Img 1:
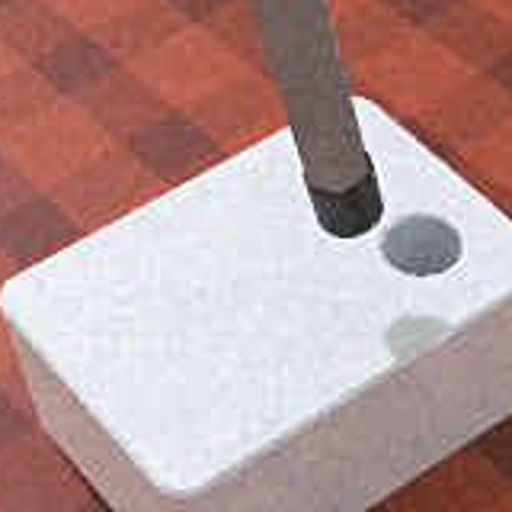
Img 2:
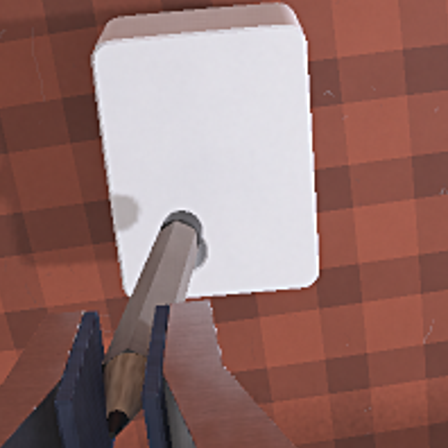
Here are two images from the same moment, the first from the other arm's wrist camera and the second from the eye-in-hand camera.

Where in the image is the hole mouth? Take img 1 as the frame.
[422, 243]
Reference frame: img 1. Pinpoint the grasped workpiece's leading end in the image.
[351, 213]
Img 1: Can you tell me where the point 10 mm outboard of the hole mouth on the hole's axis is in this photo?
[420, 197]
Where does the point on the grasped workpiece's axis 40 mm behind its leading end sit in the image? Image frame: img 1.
[295, 24]
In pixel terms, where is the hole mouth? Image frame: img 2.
[182, 251]
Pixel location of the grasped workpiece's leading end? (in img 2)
[182, 229]
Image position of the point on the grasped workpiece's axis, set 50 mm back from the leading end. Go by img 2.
[161, 289]
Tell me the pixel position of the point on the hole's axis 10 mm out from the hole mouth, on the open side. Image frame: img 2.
[181, 268]
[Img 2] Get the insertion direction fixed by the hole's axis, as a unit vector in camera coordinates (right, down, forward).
[-0.06, -0.40, 0.92]
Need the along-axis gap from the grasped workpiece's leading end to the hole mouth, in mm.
12.9 mm
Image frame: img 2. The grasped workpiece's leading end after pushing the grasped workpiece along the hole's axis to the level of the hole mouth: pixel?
[183, 209]
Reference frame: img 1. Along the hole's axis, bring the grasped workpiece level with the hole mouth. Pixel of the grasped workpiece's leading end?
[356, 273]
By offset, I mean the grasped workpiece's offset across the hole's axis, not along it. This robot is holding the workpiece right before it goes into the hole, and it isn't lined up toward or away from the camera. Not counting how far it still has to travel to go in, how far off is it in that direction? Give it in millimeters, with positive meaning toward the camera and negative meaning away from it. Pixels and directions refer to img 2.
+12.1 mm
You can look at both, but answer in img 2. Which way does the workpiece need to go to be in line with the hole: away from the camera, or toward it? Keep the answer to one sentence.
It needs to go away from the camera.
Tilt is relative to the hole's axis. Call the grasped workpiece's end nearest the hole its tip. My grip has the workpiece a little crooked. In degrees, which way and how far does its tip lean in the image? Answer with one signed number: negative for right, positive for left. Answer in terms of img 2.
-4°
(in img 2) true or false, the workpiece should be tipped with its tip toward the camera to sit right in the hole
true
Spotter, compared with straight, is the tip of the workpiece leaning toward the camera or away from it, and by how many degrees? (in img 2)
Away from the camera, 10°
